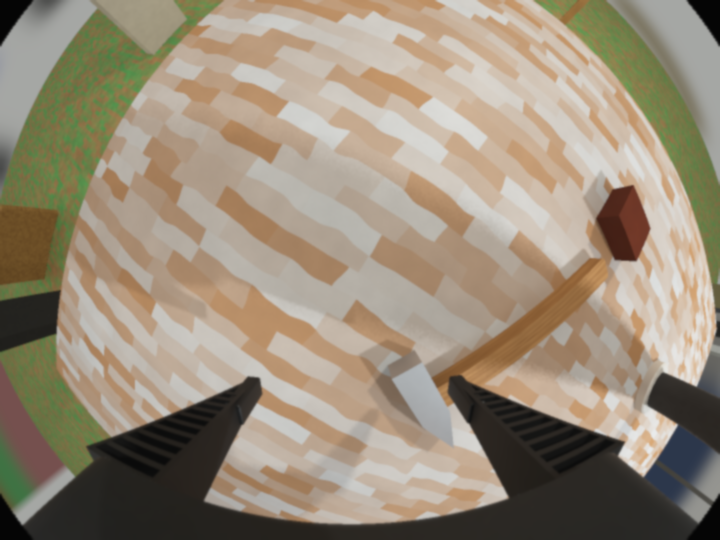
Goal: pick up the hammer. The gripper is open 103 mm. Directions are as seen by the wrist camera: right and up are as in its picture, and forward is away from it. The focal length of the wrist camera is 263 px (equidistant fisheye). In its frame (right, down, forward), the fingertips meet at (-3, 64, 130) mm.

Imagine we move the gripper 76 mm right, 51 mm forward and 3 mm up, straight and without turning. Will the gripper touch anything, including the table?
Yes.

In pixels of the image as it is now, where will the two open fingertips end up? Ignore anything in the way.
(390, 356) and (513, 345)

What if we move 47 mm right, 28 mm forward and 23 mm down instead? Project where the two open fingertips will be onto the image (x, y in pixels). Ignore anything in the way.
(348, 403) and (492, 390)

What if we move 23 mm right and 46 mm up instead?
(298, 306) and (491, 302)

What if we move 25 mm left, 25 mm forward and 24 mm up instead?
(236, 331) and (398, 334)

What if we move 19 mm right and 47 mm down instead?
(301, 455) and (467, 445)

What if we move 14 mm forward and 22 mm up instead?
(266, 343) and (443, 342)

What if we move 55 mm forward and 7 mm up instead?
(286, 347) and (425, 346)
